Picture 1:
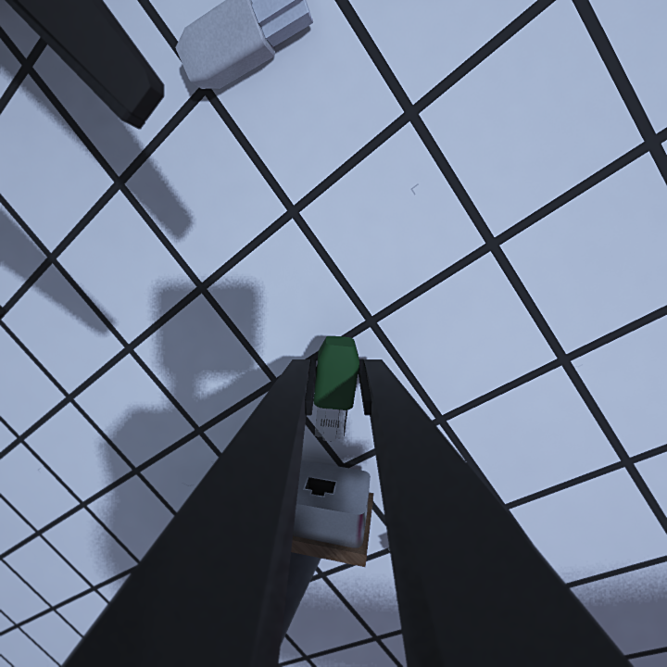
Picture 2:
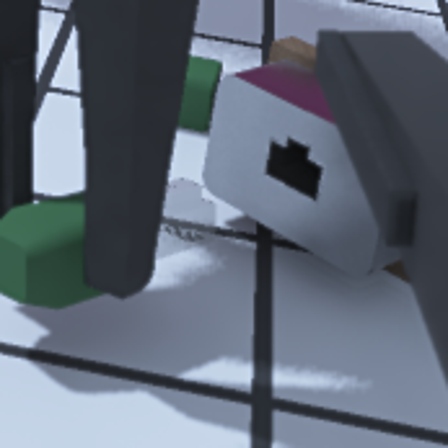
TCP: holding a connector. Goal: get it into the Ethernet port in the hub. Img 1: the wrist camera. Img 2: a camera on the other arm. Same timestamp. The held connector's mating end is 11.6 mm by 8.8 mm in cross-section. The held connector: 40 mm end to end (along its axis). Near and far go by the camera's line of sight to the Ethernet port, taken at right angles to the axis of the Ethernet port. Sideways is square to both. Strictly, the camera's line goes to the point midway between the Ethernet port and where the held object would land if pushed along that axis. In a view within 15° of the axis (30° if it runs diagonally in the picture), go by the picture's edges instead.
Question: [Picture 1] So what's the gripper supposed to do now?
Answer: Swing the connector's back end 3.8° left, pivoting on its tip. Roll it 10.8° clockwise, as seen from its back end. Shift the connector 3 mm left and 3 mm toward the camera. Then push it straight in.
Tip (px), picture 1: [329, 432]
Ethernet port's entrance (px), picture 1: [320, 485]
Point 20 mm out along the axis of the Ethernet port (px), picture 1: [321, 445]
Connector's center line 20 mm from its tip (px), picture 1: [334, 389]
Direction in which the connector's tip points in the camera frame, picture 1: [-0.10, 0.93, 0.35]
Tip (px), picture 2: [192, 212]
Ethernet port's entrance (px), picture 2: [293, 170]
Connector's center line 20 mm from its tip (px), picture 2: [103, 238]
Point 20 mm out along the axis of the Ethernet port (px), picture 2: [220, 196]
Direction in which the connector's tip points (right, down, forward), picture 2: [0.77, -0.09, 0.63]
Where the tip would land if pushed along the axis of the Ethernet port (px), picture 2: [280, 179]
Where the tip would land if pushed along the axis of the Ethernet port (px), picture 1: [327, 481]
